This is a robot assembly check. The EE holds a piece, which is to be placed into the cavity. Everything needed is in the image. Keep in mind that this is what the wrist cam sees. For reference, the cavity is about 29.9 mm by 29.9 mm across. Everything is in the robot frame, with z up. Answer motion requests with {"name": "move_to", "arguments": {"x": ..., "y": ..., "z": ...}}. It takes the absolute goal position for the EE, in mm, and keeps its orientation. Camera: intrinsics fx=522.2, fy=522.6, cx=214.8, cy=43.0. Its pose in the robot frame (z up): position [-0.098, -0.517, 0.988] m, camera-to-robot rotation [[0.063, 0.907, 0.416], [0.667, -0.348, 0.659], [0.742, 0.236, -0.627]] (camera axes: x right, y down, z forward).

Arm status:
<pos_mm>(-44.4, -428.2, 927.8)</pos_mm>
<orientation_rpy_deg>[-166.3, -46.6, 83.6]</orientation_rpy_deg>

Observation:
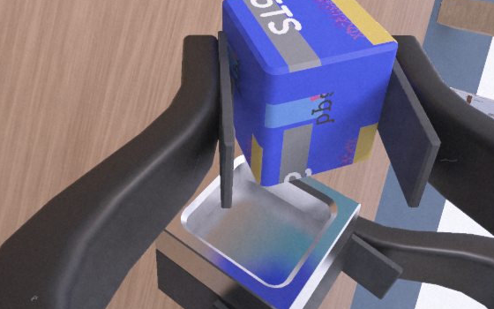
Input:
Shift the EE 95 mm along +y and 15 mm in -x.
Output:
{"name": "move_to", "arguments": {"x": -59.4, "y": -333.2, "z": 927.8}}
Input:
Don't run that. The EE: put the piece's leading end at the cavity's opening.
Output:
{"name": "move_to", "arguments": {"x": -17.5, "y": -431.7, "z": 920.0}}
